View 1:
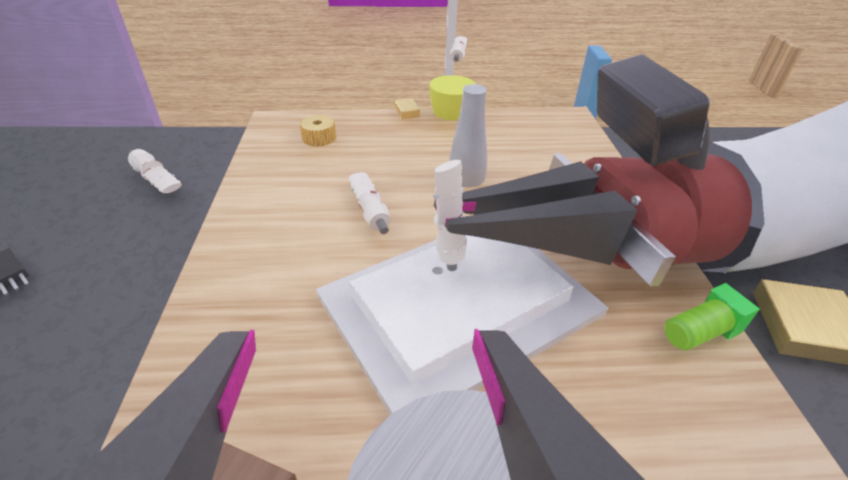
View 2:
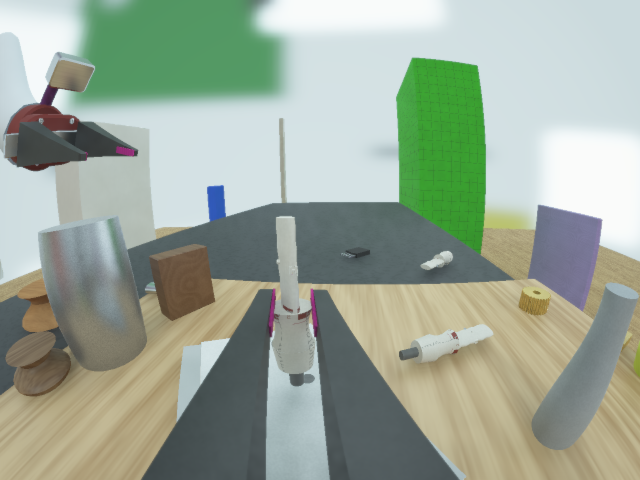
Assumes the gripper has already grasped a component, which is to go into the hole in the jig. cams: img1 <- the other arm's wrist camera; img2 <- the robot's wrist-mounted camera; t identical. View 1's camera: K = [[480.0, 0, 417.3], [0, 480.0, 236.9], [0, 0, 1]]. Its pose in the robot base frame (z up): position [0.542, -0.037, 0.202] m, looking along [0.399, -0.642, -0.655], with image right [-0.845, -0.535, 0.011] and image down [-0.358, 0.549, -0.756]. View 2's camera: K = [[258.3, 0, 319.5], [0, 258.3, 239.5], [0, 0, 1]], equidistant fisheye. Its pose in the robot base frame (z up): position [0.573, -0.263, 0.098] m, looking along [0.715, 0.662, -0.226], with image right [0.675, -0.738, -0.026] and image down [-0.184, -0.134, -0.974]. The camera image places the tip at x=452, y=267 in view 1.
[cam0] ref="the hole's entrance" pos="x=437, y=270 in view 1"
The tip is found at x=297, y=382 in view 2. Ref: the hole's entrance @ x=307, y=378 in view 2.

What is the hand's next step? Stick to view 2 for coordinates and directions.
Swing the component's rear end 5 deg to the near side, pivoting on its tip. Move the component 4.4 mm right and 6.5 mm to the far side. Then guide it straight in.
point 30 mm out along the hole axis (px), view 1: x=439, y=228
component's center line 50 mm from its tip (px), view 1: x=449, y=193
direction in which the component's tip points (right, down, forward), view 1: [0.08, 0.74, 0.67]
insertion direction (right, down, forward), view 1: [-0.01, 0.76, 0.66]
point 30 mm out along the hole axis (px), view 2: x=303, y=321
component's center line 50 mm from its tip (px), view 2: x=287, y=262
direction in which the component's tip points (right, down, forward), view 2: [0.04, 0.99, 0.14]
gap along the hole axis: 4.5 mm
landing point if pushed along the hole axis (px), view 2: x=298, y=389
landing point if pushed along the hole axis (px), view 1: x=451, y=273
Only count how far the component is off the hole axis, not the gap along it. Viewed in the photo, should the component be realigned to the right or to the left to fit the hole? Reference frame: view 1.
Left
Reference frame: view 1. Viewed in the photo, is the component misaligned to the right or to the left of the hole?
Right
